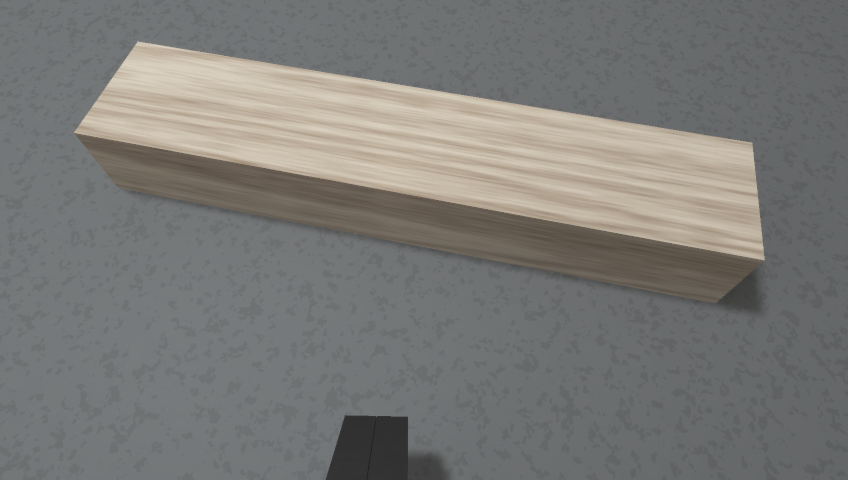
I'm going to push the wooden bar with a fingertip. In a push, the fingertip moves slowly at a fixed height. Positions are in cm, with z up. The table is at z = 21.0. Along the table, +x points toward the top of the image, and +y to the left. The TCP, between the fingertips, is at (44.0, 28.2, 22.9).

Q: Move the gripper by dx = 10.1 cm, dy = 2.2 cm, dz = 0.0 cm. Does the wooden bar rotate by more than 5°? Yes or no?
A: Yes
